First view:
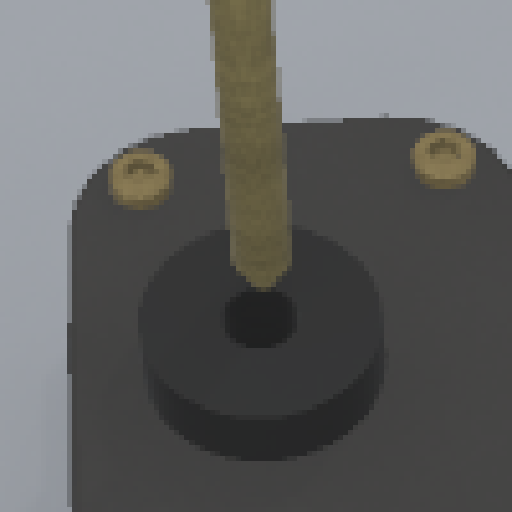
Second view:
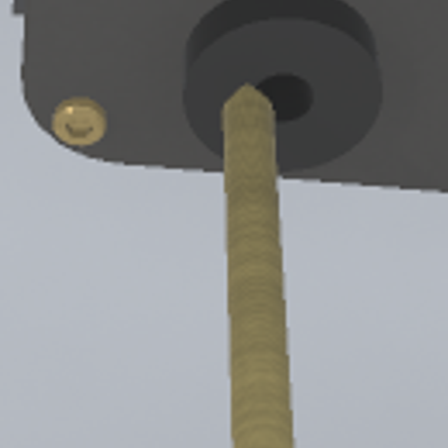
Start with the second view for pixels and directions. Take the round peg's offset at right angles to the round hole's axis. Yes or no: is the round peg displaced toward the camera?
Yes

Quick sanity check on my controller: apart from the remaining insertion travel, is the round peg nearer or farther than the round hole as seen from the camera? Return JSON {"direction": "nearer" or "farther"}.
{"direction": "nearer"}

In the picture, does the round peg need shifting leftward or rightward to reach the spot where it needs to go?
It needs shifting rightward.

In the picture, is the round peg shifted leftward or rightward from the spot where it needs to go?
It's shifted leftward.

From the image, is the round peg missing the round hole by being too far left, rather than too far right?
Yes
